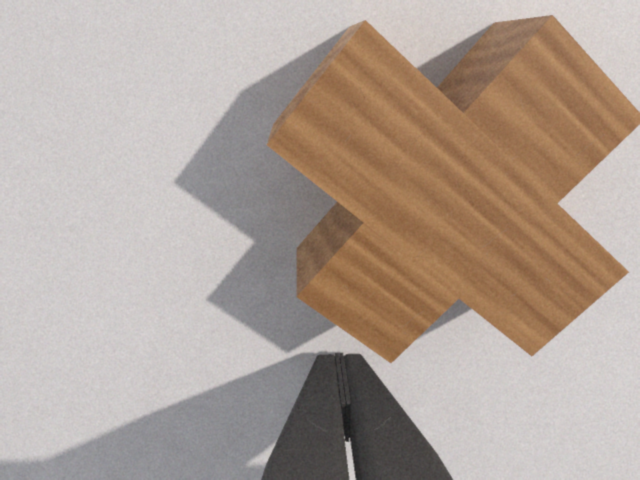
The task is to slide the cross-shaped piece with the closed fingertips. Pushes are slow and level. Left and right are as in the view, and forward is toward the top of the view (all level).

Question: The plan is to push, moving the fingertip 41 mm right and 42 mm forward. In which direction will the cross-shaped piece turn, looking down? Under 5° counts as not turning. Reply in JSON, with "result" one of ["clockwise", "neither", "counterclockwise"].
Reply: {"result": "counterclockwise"}
